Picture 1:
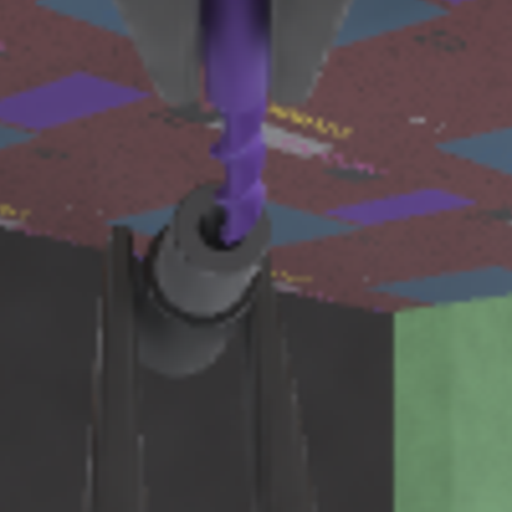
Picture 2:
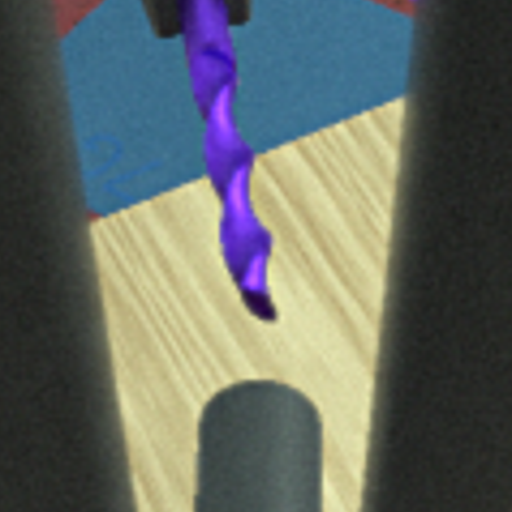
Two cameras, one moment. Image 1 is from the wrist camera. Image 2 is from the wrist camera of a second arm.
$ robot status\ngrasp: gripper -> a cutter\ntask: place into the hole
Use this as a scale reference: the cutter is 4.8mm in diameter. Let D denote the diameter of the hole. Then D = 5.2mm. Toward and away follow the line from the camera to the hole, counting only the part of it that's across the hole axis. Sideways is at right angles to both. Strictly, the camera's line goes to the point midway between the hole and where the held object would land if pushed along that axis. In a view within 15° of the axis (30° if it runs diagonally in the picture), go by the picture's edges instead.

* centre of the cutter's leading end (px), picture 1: (238, 222)
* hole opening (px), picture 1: (222, 228)
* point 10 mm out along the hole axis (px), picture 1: (236, 198)
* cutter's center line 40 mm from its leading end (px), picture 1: (235, 57)
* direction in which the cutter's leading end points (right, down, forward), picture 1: [-0.01, 0.28, 0.96]
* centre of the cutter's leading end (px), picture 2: (259, 304)
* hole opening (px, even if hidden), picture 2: (260, 425)
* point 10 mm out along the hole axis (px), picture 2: (262, 343)
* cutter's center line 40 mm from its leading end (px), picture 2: (206, 36)
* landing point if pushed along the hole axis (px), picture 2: (256, 399)
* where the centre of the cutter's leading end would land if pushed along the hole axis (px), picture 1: (221, 254)

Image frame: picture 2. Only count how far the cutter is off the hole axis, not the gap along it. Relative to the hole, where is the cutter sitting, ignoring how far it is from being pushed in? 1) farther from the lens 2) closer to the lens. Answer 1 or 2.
2

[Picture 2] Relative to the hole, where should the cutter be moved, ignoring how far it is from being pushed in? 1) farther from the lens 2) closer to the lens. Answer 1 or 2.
1

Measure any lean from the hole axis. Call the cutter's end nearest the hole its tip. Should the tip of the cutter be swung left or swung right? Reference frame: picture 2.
It should be swung left.

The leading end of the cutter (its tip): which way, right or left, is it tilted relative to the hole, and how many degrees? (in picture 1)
Right, 8°

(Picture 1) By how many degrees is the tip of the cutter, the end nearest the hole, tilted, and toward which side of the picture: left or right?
8° to the right
